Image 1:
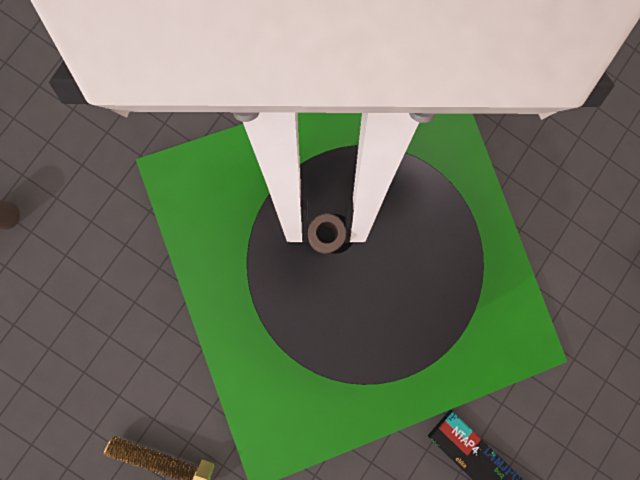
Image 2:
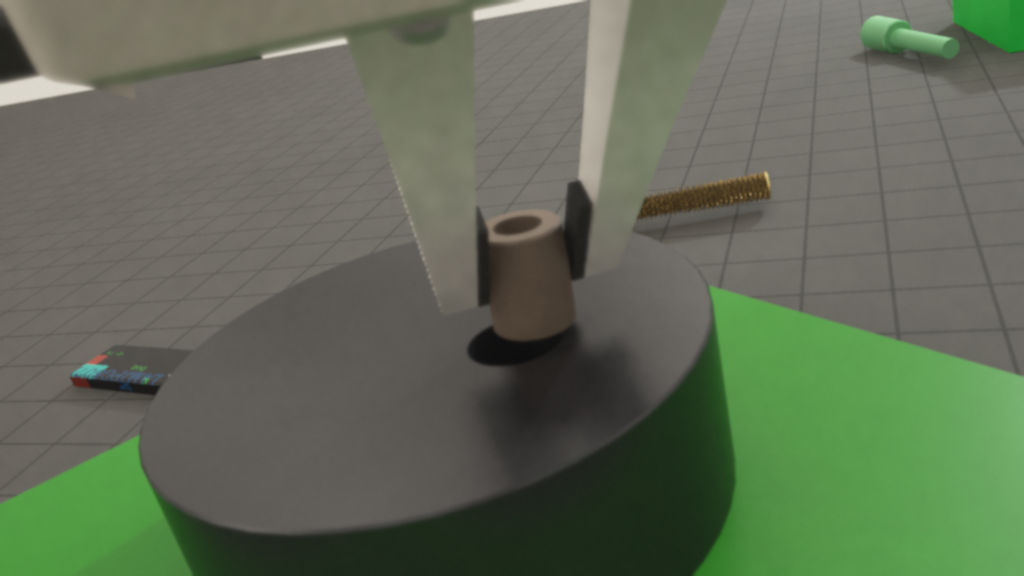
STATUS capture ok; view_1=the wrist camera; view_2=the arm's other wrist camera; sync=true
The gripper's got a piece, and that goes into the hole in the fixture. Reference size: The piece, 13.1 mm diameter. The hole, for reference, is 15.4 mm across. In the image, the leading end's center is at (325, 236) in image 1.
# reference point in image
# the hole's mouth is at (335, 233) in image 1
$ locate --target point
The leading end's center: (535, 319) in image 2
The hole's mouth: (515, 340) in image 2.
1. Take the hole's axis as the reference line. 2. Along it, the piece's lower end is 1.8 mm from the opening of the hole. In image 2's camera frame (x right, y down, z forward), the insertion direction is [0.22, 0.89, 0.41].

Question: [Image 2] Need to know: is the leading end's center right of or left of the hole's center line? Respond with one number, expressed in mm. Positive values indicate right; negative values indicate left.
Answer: +4

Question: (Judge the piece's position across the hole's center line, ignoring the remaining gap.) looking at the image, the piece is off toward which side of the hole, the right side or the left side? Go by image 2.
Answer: the right side

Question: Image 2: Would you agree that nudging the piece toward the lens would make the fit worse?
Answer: No
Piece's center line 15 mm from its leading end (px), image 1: (326, 232)
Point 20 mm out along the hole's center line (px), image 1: (341, 229)
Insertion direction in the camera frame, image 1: [-0.06, 0.06, 1.00]
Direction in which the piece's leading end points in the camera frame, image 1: [-0.02, 0.06, 1.00]
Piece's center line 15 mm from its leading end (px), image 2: (518, 230)
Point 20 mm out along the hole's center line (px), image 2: (485, 221)
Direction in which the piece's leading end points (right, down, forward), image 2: [0.18, 0.89, 0.41]
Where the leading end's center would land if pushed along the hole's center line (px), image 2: (537, 329)
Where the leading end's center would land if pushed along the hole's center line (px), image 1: (324, 236)
